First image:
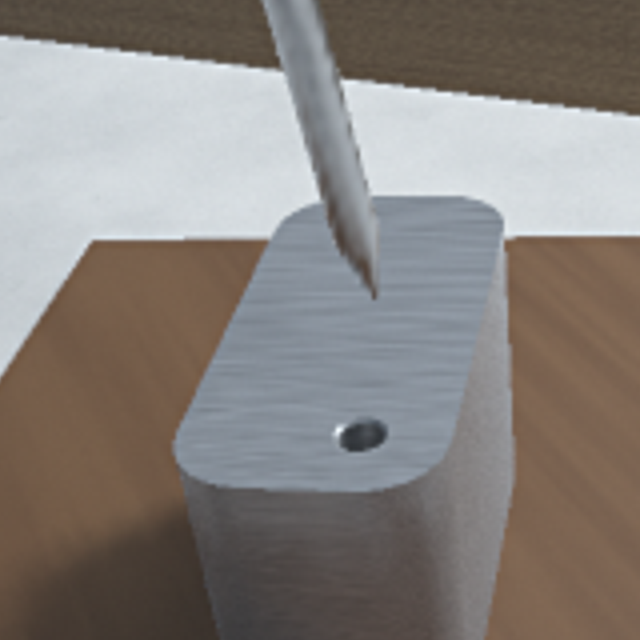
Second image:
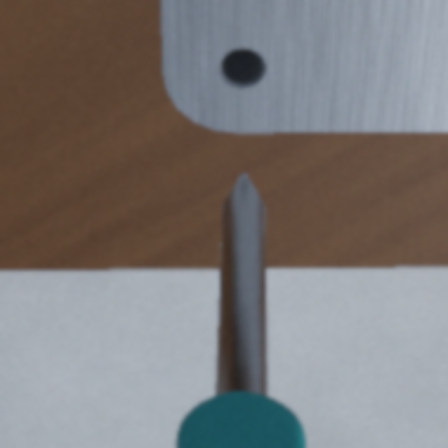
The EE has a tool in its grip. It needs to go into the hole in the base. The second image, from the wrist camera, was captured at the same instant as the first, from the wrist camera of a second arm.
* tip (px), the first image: (373, 297)
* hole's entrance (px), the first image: (360, 434)
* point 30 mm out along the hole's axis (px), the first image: (325, 161)
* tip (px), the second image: (244, 175)
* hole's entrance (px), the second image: (242, 68)
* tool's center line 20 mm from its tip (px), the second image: (242, 289)
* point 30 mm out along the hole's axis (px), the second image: (249, 241)
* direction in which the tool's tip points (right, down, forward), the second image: [0.01, -0.41, 0.91]
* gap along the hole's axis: 16.3 mm
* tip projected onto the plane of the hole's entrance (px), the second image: (240, 89)
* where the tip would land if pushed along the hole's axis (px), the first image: (389, 436)
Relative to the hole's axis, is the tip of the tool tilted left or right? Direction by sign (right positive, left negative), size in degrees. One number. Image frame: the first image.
+8
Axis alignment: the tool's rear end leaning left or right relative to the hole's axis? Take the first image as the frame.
left
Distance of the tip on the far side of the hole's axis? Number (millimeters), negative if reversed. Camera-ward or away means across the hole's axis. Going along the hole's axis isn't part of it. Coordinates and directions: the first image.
-0.9
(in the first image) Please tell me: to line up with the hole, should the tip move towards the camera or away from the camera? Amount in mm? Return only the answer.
0.9 mm away
